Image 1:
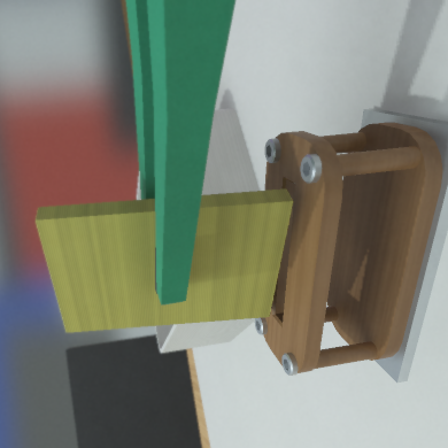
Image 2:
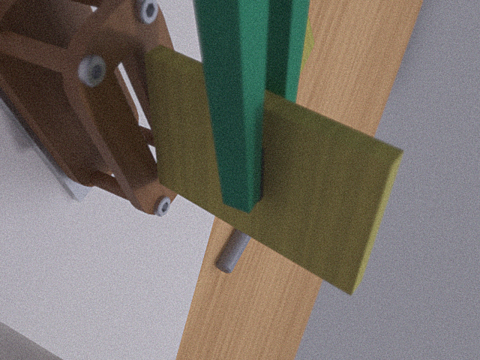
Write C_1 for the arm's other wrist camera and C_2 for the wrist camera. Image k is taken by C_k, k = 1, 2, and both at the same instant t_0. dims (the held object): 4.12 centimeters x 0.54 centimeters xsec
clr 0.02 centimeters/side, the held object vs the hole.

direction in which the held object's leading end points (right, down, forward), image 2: [-0.80, -0.43, 0.41]
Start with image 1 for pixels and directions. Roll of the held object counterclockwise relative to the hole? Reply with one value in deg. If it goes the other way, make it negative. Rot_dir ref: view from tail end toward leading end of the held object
-16
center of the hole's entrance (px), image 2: [149, 122]
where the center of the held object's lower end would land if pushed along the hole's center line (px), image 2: [152, 117]
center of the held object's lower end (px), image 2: [159, 120]
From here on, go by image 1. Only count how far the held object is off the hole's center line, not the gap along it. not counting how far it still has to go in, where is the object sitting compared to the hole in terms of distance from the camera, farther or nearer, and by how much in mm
nearer, 1 mm
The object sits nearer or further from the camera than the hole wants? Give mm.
Nearer, 1 mm.
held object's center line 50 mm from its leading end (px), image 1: [94, 273]
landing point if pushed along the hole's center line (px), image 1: [285, 258]
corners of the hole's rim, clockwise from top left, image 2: [130, 54], [174, 160], [163, 175], [116, 71]
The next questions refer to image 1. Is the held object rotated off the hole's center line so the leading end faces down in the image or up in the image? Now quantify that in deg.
down, 3 degrees
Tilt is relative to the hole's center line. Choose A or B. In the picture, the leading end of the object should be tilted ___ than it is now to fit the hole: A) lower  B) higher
B
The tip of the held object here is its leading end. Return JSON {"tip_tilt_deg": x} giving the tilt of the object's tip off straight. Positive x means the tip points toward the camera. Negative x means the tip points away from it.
{"tip_tilt_deg": 7}
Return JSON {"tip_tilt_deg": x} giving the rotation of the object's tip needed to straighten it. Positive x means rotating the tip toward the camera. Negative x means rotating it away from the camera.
{"tip_tilt_deg": -7}
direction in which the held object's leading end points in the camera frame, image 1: [1.00, -0.08, 0.01]
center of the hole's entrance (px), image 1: [282, 256]
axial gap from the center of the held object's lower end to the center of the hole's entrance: 2 mm
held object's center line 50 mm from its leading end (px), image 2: [328, 207]
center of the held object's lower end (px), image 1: [277, 259]
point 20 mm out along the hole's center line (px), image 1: [212, 265]
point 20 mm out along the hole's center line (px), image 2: [215, 145]
